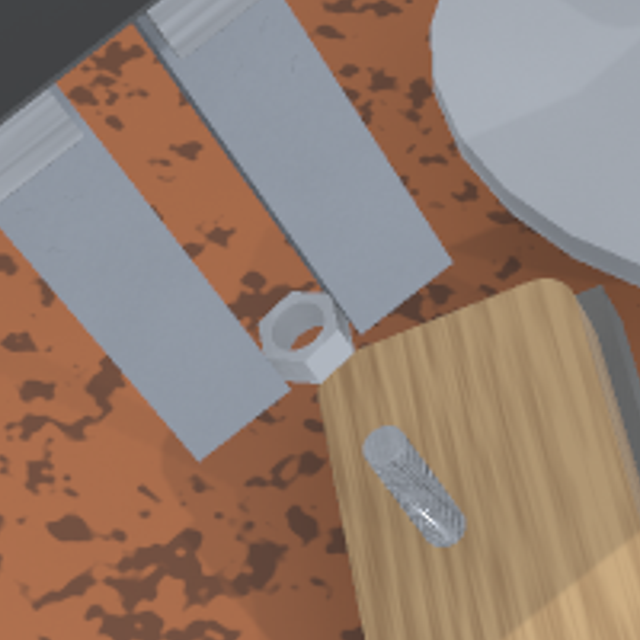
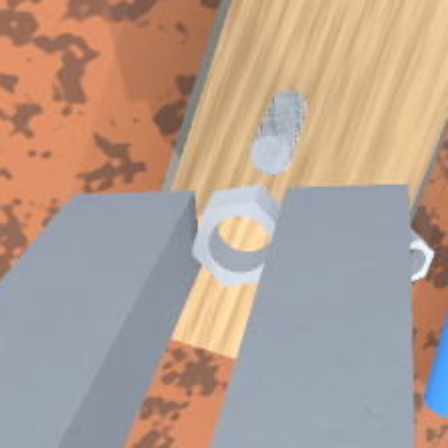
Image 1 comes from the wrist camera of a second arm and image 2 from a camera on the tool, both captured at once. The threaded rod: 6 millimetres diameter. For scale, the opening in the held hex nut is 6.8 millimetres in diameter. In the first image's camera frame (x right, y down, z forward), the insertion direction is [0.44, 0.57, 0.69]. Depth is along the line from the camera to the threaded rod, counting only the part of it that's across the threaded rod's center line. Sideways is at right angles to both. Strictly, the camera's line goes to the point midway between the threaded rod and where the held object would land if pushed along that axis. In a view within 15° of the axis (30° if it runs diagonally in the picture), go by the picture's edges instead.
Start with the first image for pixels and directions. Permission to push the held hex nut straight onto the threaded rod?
Yes. It's lined up and straight, so slide it straight on.
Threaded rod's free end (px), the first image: (383, 444)
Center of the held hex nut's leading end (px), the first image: (315, 349)
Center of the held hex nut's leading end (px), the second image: (246, 224)
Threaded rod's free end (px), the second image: (270, 155)
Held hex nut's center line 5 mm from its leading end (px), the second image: (239, 244)
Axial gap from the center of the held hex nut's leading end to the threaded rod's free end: 21.8 mm
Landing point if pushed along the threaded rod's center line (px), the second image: (271, 155)
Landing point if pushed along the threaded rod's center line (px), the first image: (384, 443)
